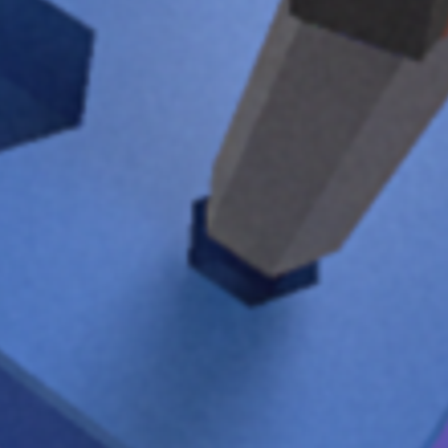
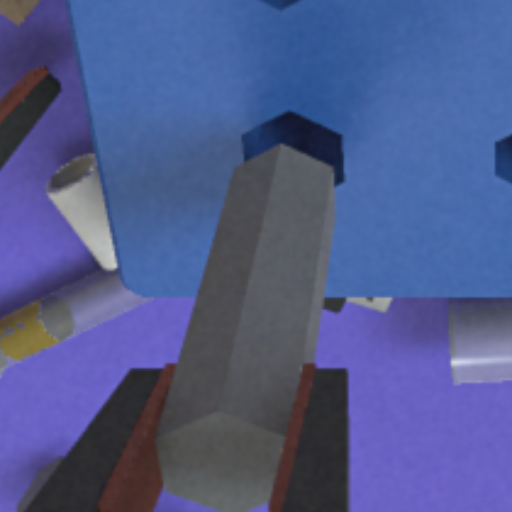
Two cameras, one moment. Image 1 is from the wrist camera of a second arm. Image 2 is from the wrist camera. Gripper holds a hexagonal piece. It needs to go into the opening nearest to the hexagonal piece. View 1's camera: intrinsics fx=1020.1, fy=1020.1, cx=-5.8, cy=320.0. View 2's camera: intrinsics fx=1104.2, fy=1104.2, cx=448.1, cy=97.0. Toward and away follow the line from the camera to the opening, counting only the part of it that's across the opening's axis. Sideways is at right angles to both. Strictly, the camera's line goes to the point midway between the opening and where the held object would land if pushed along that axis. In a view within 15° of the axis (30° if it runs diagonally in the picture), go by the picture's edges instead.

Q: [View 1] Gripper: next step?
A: It's lined up and straight, so slide it straight in.
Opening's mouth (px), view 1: [254, 241]
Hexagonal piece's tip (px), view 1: [273, 209]
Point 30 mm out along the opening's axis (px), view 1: [312, 134]
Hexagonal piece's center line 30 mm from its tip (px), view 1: [341, 86]
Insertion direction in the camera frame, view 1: [-0.02, 0.40, 0.91]
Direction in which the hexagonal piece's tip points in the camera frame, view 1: [-0.03, 0.40, 0.91]
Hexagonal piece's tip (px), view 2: [285, 190]
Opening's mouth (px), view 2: [293, 158]
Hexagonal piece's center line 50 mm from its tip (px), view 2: [246, 372]
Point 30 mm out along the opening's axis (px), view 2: [274, 249]
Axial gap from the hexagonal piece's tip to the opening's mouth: 10.9 mm
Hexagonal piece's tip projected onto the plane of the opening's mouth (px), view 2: [292, 160]
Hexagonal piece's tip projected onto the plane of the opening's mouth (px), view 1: [255, 243]
